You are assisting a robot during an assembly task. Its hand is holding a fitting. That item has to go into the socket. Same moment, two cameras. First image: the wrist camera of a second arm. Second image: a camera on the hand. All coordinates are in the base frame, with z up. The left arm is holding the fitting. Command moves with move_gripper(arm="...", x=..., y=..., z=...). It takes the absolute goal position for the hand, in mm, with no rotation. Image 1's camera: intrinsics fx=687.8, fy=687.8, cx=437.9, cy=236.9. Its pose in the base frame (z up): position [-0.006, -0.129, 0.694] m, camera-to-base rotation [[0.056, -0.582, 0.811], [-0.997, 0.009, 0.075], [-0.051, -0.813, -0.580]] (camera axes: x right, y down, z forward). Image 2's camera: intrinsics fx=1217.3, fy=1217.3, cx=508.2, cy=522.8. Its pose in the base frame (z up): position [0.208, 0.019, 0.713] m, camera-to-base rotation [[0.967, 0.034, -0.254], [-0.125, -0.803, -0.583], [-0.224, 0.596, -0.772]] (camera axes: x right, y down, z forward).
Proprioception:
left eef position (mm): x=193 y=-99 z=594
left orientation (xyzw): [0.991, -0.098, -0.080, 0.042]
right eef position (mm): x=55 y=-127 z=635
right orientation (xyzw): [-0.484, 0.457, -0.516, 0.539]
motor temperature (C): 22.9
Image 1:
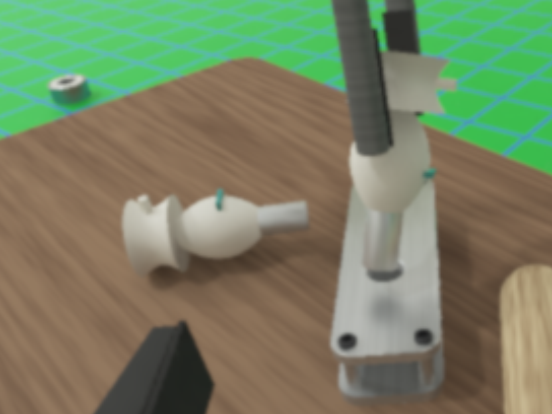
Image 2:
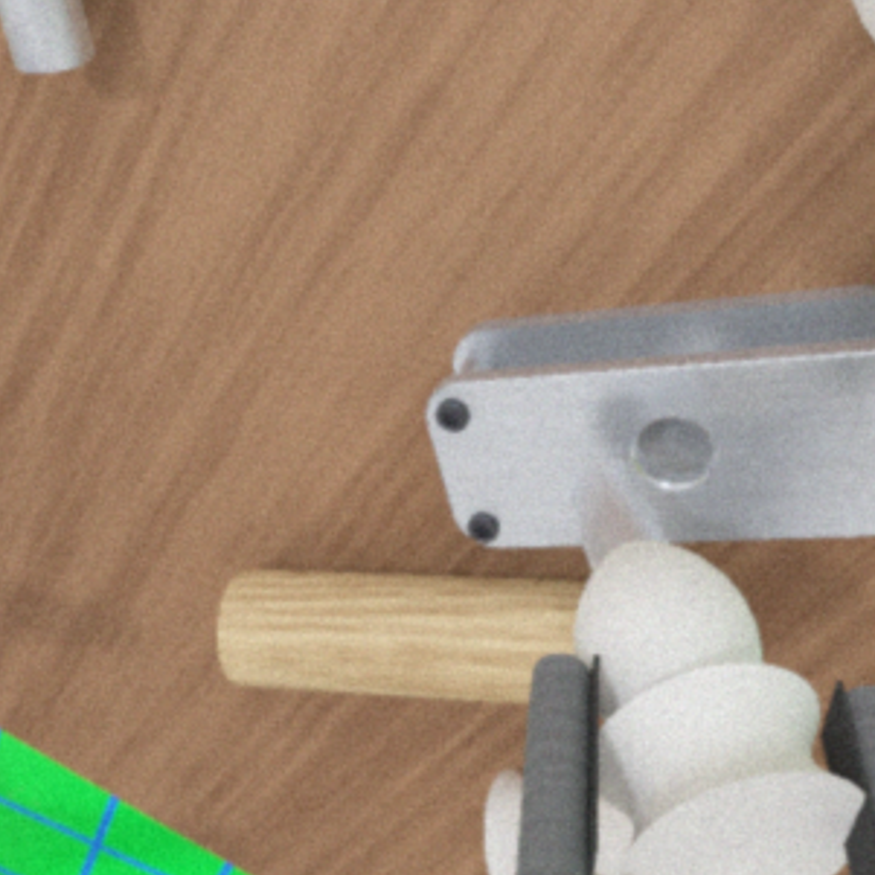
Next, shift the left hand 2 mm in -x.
move_gripper(arm="left", x=191, y=-99, z=594)
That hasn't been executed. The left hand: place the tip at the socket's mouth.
move_gripper(arm="left", x=203, y=-99, z=585)
